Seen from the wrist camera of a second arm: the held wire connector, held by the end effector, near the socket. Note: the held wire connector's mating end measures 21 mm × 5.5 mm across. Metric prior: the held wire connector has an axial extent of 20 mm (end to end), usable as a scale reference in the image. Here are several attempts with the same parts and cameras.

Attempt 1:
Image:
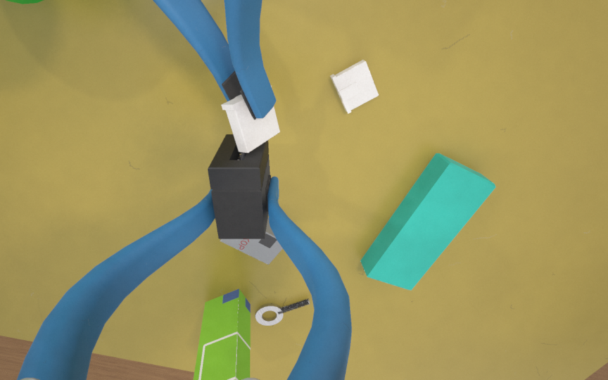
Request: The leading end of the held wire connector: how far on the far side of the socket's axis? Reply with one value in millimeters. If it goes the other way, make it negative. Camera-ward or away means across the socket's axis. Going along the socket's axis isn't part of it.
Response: +2.6
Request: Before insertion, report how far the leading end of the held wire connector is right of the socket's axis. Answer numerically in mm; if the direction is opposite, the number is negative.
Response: +8.1
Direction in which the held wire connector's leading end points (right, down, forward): [0.19, 0.84, 0.50]
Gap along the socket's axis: 1.7 mm

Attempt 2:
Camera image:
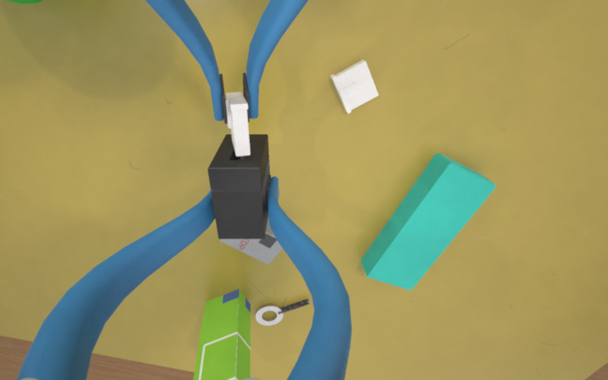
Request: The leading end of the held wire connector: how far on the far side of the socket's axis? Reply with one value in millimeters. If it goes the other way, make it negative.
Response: 0.0
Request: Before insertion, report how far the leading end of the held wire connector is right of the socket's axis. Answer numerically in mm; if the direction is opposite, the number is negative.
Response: 0.0
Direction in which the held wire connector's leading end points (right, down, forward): [0.00, 0.89, 0.45]
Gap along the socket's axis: 0.8 mm

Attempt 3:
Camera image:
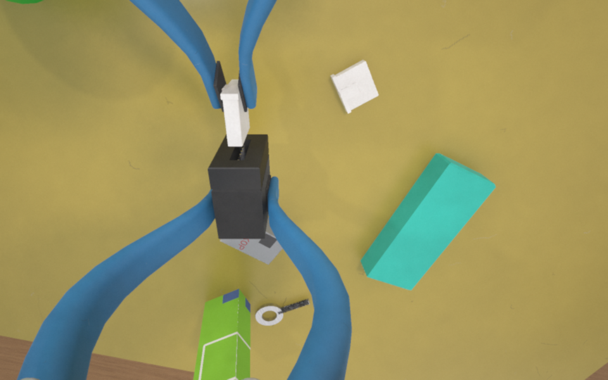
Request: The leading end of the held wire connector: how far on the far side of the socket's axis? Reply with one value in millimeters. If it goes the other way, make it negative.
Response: 0.0
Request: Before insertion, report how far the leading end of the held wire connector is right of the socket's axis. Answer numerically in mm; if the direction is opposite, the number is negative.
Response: 0.0
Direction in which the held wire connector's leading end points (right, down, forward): [0.00, 0.86, 0.51]
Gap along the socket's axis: 5.4 mm

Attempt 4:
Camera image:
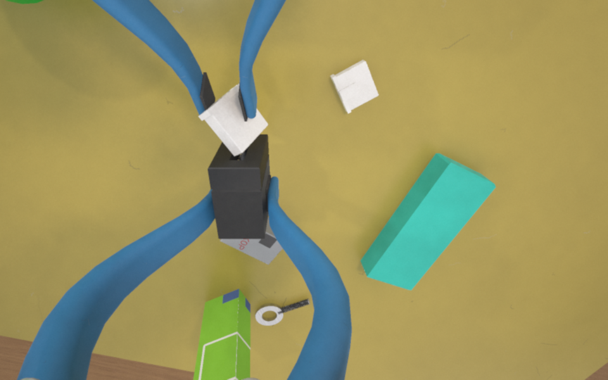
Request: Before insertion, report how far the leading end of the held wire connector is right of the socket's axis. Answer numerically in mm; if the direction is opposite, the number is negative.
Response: +4.8
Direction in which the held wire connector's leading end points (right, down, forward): [0.56, 0.73, 0.39]
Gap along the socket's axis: 3.9 mm

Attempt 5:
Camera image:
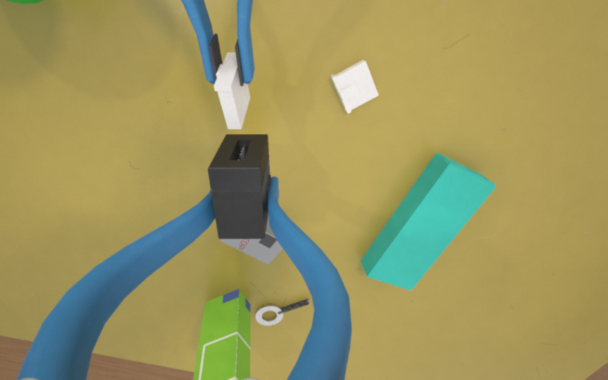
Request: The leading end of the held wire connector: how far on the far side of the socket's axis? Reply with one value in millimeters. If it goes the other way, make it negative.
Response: +7.2
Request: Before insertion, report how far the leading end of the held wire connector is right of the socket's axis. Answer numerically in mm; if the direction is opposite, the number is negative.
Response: +0.9
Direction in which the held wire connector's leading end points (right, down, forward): [0.05, 0.63, 0.77]
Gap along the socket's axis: 12.9 mm

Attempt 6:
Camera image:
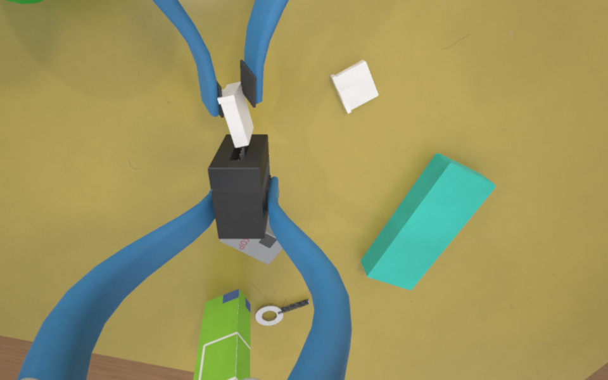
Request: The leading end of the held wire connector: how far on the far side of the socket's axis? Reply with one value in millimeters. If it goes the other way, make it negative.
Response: +3.3
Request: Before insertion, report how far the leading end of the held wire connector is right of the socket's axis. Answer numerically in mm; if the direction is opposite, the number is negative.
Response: +2.2
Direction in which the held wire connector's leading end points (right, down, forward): [0.20, 0.85, 0.49]
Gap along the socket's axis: 3.7 mm

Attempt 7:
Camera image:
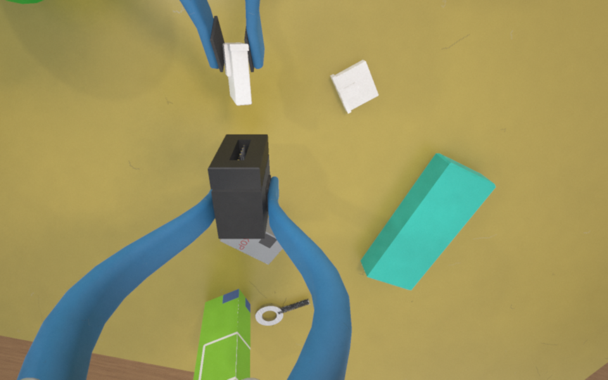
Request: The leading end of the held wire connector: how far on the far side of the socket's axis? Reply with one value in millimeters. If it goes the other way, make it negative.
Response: +0.7
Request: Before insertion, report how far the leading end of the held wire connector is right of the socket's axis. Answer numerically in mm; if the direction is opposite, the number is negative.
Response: +1.6
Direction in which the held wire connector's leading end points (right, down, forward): [0.02, 0.90, 0.43]
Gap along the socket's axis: 19.8 mm

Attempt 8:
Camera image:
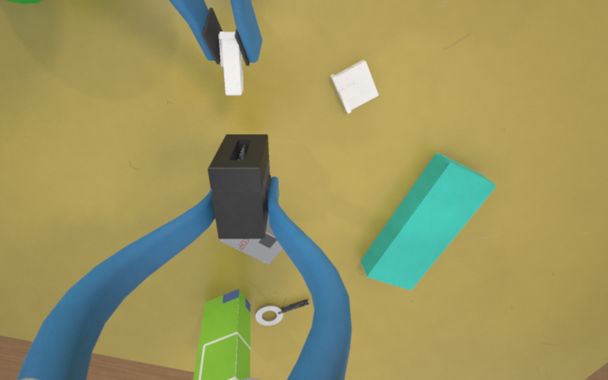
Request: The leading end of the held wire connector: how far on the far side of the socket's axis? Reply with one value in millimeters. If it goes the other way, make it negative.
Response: 0.0
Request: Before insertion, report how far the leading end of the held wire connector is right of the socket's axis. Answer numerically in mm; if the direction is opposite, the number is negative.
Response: 0.0
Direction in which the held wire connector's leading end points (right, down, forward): [0.00, 0.93, 0.37]
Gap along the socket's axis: 22.9 mm
